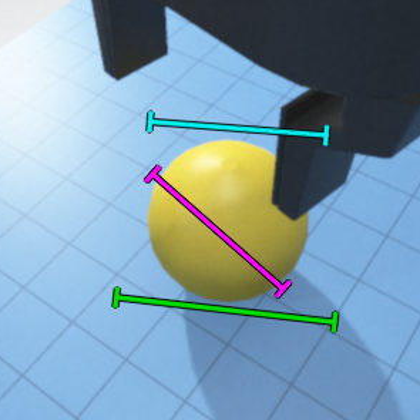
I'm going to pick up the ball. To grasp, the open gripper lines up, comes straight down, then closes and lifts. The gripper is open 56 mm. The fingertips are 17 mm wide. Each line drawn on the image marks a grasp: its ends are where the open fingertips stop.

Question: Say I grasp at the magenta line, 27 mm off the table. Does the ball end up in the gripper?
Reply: Yes.
